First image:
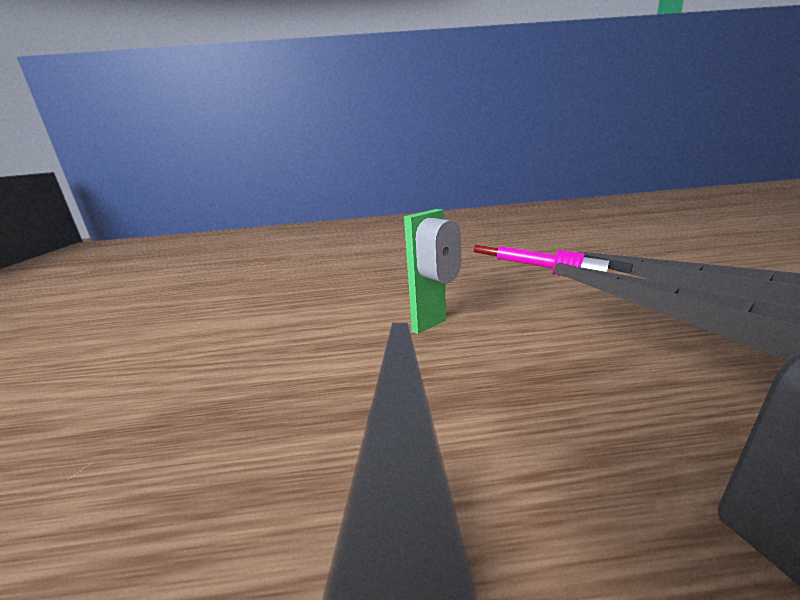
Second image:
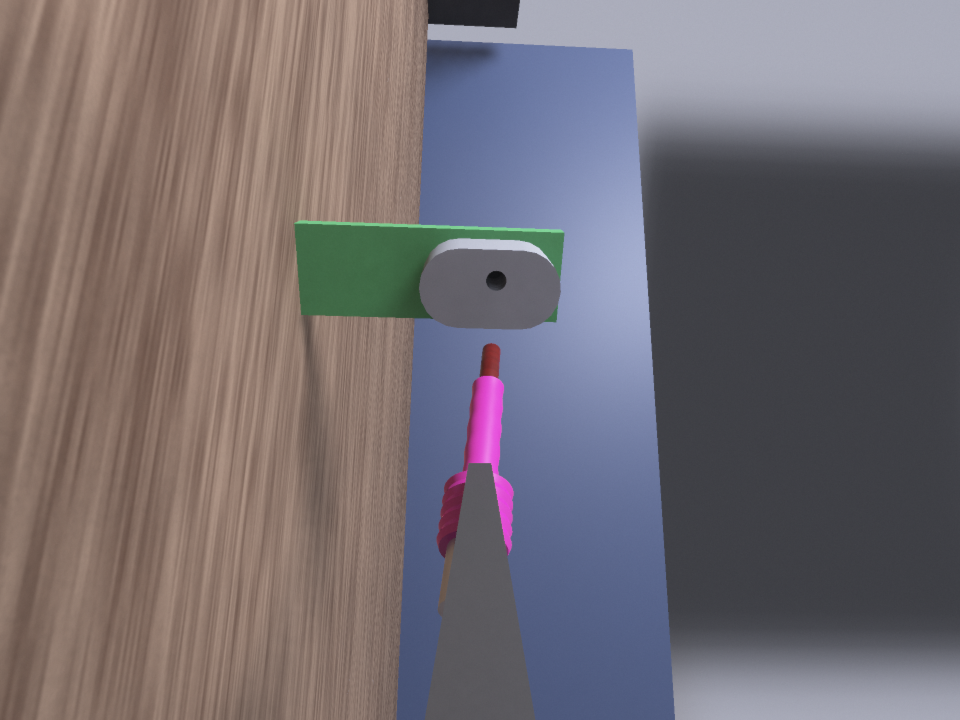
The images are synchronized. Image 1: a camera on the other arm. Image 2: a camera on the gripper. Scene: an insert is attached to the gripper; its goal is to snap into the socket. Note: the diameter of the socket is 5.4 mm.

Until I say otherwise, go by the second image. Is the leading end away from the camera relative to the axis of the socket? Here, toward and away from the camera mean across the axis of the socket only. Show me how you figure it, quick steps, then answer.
The second image: leading end at [491, 350], socket at [496, 280]
The first image: leading end at [474, 248], socket at [445, 251]
Let g be the gap along the axis, d the offset away from the second image's camera, and s the offset to the right in the second image
s ≈ -4.5 mm
In the second image it looks 17.1 mm out along the axis: 0.23 g + 0.97 d + 0.06 s = 17.1
In the first image it looks 16.3 mm out along the axis: 0.75 g + 0.55 d - 0.38 s = 16.3
Solving: g = 7.7 mm, d = 16.1 mm
Answer: yes

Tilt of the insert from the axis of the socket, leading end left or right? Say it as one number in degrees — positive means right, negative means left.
9

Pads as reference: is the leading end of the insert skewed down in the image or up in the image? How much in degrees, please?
up, 19°

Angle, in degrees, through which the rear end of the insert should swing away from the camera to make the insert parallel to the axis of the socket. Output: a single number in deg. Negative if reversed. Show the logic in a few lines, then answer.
Leading end at [491, 350]
30 mm back along its center line: [483, 434]
If it were straight, that would be at [498, 397]
The difference has a component of 37.1 px away from the camera
At about 4.13 px/mm, that's 37.1 / 4.13 = 9.0 mm
Its rear end leans asin(9.0 / 30) = 17° that way, so its leading end points toward the camera
Answer: -17
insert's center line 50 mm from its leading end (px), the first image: [564, 263]
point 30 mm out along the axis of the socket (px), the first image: [487, 260]
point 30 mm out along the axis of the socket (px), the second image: [504, 312]
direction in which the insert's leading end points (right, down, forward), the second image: [0.07, -0.64, 0.77]
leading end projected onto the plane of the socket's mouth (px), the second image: [490, 340]
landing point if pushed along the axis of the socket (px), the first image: [464, 246]

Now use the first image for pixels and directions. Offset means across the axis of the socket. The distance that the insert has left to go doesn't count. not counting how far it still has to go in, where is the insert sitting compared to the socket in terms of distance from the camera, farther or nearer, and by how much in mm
farther, 15.9 mm

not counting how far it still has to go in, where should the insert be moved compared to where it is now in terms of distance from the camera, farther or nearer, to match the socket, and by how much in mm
nearer, 15.9 mm
